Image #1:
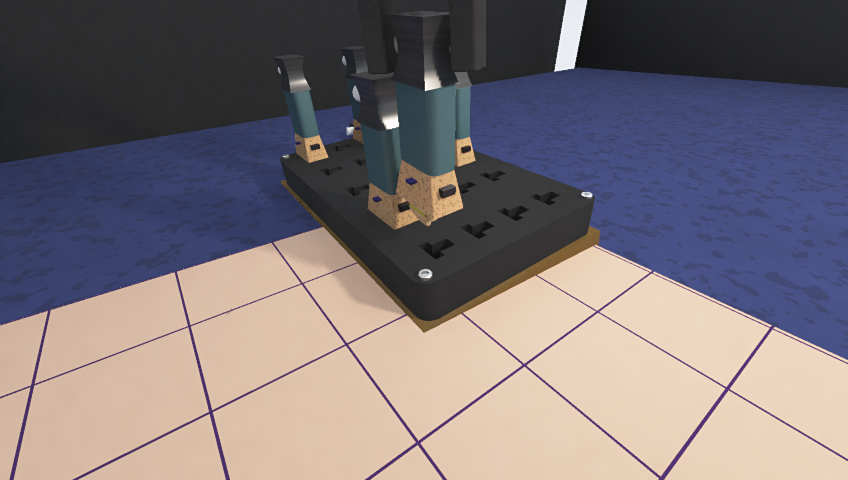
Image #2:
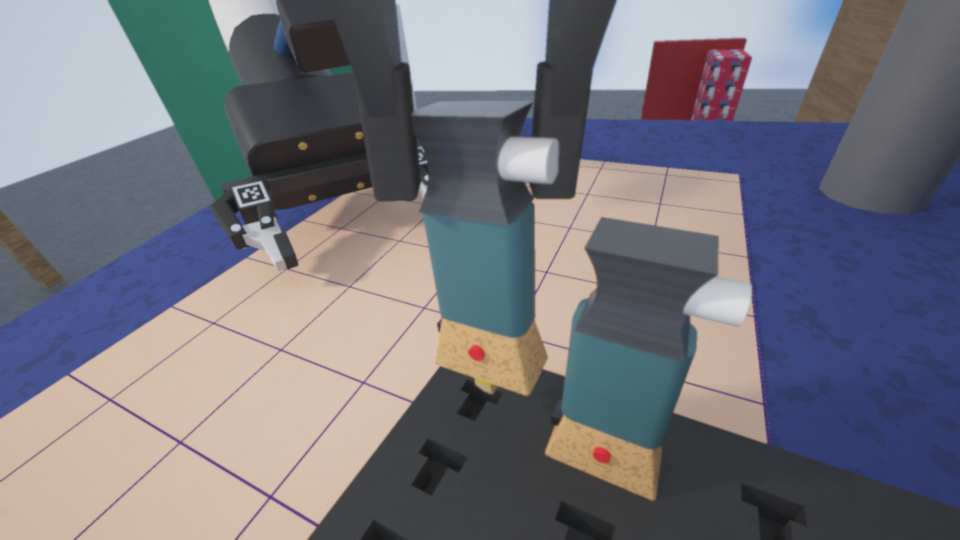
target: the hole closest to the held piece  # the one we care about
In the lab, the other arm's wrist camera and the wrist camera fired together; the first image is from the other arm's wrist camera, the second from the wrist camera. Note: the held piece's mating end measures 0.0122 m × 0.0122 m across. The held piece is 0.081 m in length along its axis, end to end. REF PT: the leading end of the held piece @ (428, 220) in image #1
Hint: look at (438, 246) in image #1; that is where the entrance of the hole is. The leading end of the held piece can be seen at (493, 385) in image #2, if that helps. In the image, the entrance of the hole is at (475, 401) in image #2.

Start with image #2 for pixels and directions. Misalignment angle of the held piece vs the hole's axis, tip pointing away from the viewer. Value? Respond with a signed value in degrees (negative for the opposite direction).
-1
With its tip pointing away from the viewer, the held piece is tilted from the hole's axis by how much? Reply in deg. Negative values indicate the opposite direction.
-1
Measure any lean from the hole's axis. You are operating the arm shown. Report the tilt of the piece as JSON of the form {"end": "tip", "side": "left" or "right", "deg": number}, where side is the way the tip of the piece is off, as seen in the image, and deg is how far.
{"end": "tip", "side": "right", "deg": 2}
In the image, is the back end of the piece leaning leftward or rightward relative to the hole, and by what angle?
Leftward, 2°
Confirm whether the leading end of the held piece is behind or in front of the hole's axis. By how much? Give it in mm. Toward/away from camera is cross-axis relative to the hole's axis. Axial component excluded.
3 mm in front
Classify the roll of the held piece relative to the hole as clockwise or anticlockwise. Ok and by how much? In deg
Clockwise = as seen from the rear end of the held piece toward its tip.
1° clockwise
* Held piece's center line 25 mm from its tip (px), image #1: (427, 170)
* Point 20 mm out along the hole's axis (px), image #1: (437, 209)
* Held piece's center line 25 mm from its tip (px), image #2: (487, 323)
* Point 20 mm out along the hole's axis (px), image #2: (472, 358)
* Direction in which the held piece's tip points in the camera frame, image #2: [0.08, 0.84, 0.53]
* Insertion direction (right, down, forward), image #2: [0.04, 0.83, 0.55]
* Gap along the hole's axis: 11 mm
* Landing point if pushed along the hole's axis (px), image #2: (494, 408)
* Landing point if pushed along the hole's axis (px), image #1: (430, 240)
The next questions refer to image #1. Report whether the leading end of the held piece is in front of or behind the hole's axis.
Behind
